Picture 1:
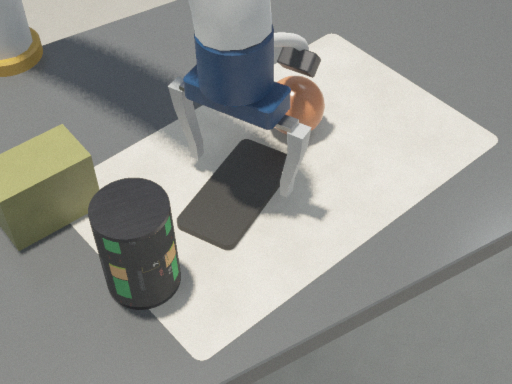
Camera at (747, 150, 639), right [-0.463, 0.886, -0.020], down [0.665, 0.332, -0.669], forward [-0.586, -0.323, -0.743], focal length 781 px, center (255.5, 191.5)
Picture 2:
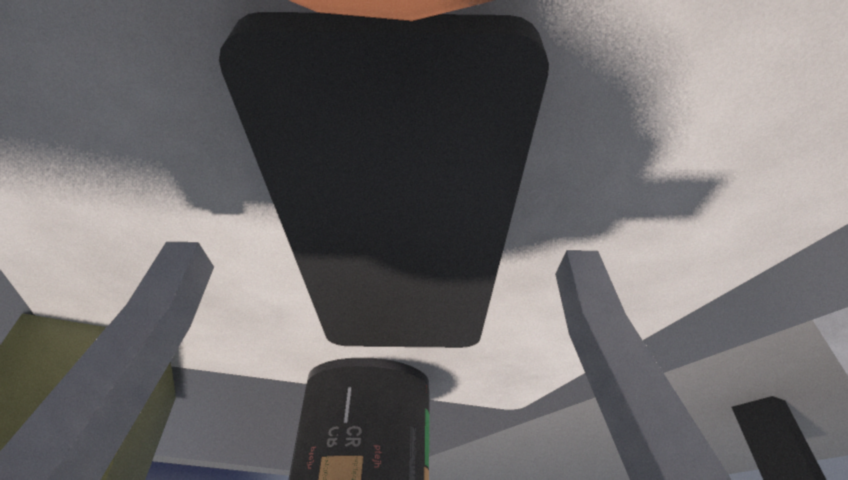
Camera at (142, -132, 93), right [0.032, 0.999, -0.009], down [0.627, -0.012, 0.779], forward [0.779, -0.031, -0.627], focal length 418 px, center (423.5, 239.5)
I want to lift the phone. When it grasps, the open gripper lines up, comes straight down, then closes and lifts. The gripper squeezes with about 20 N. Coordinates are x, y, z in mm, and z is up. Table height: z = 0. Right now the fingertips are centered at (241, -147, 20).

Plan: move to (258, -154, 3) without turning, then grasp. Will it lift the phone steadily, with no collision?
Yes.
